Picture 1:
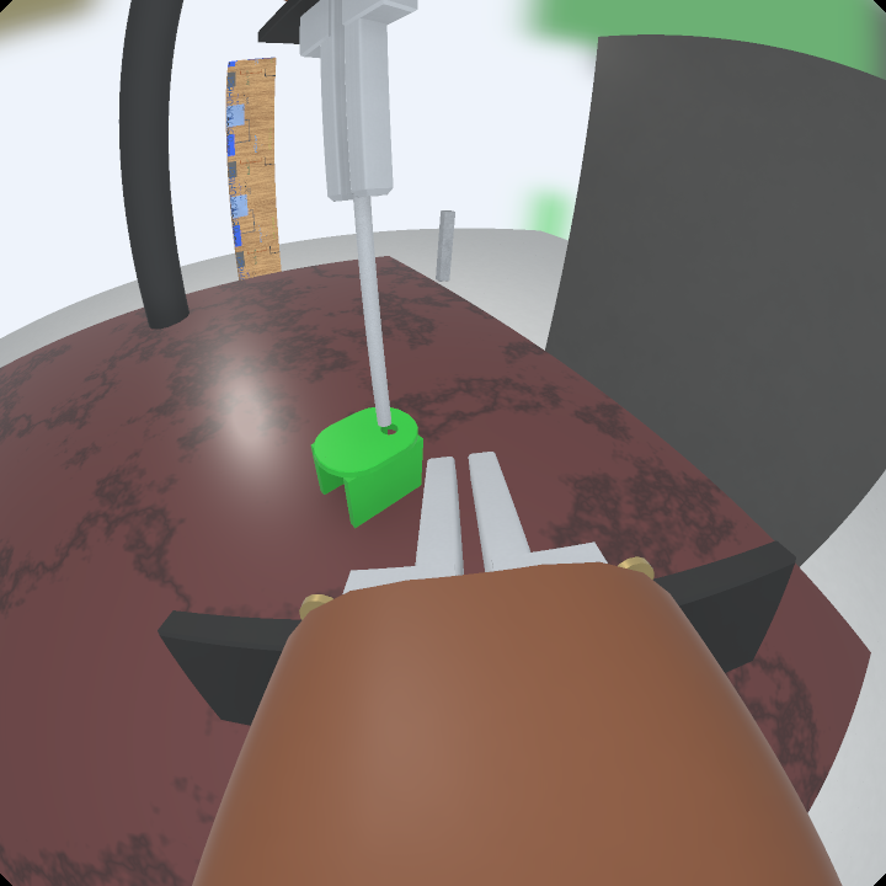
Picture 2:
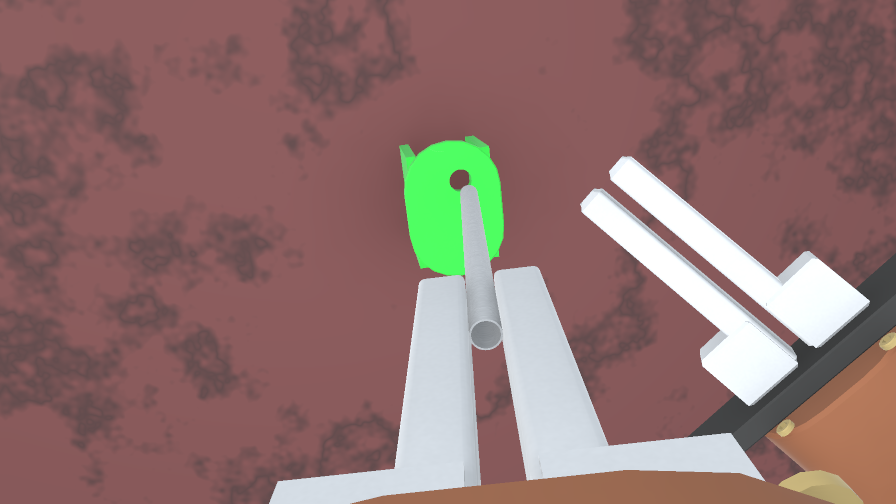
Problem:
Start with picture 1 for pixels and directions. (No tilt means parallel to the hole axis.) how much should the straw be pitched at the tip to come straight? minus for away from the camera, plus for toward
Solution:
-7°

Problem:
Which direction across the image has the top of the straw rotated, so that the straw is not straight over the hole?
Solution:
Left

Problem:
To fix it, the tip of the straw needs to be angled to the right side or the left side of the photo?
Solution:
It needs to be angled to the left side.

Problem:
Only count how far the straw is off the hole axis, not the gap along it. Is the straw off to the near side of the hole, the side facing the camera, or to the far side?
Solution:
near

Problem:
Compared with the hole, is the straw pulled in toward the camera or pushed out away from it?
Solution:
Pulled in

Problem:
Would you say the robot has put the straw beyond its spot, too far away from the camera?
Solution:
No

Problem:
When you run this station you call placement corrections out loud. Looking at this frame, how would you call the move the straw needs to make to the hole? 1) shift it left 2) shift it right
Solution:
2
